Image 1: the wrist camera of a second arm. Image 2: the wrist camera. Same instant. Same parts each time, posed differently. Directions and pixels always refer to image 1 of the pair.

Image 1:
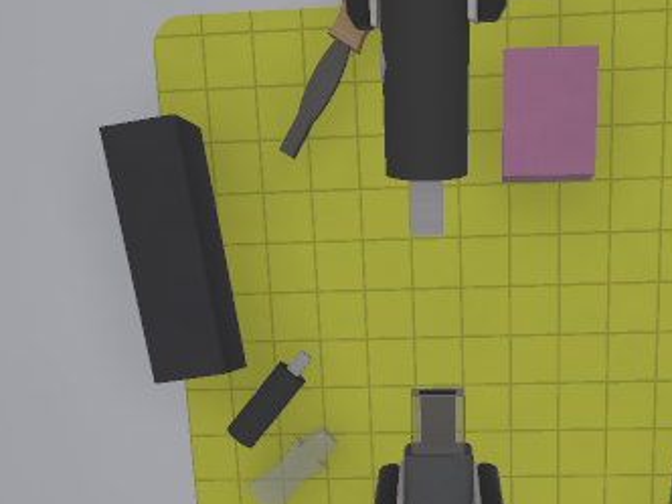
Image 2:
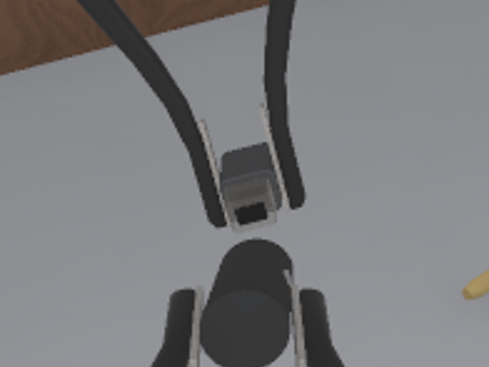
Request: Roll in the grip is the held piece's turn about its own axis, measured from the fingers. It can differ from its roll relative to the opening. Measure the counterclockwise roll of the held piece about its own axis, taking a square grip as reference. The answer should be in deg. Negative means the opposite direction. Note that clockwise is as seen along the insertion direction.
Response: 13

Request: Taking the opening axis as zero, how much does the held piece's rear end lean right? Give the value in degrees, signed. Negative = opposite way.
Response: 0

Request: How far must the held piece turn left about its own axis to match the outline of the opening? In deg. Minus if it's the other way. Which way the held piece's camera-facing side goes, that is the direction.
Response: -2

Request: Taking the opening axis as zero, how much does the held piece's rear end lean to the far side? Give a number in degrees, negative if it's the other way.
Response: -11

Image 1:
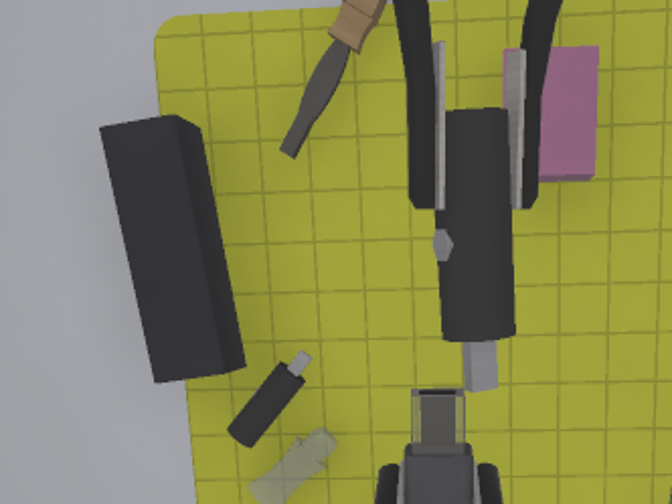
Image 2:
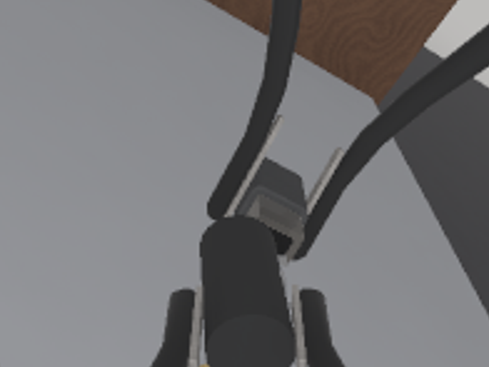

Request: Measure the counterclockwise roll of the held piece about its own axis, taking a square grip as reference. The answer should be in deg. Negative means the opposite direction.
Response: 0

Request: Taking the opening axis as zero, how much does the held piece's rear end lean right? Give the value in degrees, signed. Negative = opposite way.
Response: -3

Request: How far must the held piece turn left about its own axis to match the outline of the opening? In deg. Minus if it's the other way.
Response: 29

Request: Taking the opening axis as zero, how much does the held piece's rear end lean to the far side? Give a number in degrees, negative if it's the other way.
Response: 0

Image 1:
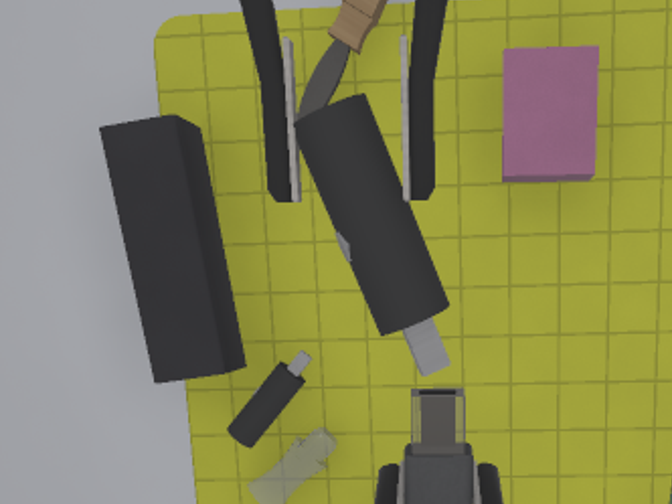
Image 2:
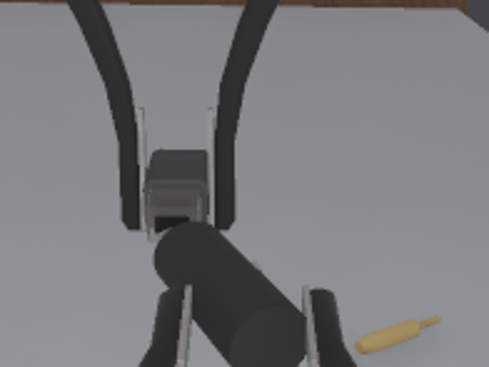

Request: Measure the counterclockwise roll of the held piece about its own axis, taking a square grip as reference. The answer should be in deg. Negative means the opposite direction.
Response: 14

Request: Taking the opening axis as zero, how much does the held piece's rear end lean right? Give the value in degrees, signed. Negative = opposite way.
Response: -22

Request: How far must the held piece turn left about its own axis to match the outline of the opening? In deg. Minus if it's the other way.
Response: 14

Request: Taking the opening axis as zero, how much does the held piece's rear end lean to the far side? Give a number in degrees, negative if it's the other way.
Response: 0
